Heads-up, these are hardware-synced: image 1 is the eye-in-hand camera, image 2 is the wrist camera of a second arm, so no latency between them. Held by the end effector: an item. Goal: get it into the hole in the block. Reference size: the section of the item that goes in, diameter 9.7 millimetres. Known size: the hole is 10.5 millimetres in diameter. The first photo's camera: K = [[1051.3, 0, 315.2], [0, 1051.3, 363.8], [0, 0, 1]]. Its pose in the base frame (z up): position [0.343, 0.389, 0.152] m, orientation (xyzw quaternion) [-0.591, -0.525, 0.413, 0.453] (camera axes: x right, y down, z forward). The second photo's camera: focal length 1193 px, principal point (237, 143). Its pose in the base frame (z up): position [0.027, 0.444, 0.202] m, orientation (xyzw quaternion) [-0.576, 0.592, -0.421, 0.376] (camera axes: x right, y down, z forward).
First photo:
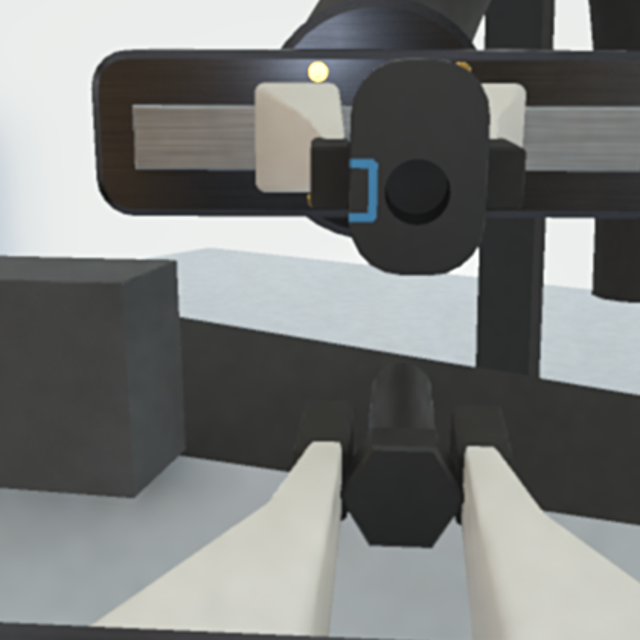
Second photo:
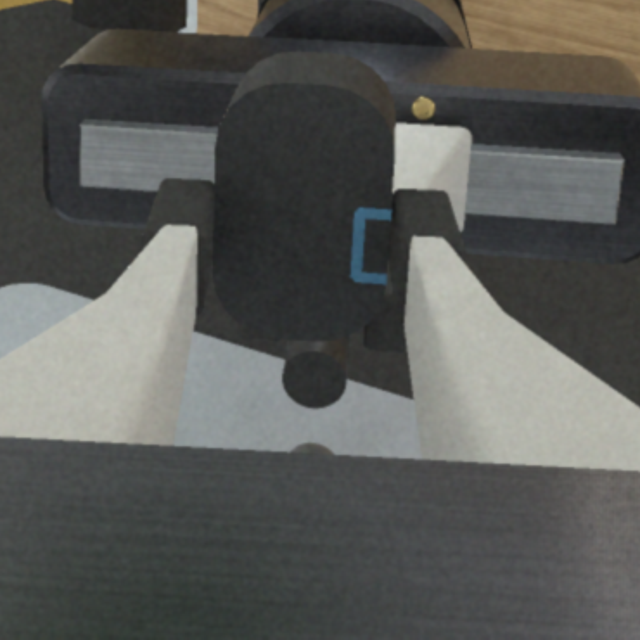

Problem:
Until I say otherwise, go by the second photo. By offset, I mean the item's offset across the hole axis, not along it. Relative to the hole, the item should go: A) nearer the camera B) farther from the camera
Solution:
A

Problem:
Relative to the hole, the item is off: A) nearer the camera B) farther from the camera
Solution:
B

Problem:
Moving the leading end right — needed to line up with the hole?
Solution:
no

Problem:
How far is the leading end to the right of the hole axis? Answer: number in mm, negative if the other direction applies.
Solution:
+4.9
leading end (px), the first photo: (401, 391)
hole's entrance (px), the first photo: (417, 192)
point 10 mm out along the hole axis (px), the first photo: (418, 201)
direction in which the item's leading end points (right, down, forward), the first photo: [0.08, -0.29, 0.95]
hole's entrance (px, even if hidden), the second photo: (309, 196)
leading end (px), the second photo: (314, 380)
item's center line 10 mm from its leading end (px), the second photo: (318, 348)
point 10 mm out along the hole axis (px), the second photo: (314, 171)
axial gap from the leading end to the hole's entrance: 5.8 mm
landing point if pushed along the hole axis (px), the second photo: (311, 400)
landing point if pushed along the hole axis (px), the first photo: (401, 380)

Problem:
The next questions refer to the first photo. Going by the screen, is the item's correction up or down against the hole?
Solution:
The correction is up on the screen.

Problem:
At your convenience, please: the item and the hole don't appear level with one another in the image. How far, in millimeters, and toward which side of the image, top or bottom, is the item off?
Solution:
Toward the bottom, 31.5 mm

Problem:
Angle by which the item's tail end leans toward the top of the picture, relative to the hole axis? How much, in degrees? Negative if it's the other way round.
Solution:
0
